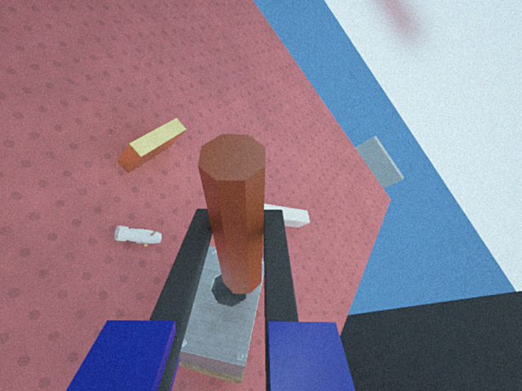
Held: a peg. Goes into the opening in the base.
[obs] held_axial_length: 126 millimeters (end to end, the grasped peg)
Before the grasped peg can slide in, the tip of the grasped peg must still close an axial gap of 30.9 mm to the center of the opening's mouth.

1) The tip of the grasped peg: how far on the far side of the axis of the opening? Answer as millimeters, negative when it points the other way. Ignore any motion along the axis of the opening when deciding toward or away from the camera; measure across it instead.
-0.9
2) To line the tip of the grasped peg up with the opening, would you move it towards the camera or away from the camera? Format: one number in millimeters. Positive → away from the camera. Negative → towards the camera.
+0.9
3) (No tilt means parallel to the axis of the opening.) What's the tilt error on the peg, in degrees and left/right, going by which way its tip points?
5° right
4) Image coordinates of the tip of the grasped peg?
(242, 275)
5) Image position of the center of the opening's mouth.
(229, 287)
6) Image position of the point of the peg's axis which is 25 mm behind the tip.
(241, 260)
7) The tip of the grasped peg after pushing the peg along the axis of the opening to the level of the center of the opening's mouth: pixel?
(240, 289)
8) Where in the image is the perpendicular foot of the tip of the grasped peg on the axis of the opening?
(230, 272)
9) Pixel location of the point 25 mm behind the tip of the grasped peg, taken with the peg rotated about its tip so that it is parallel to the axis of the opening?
(244, 260)
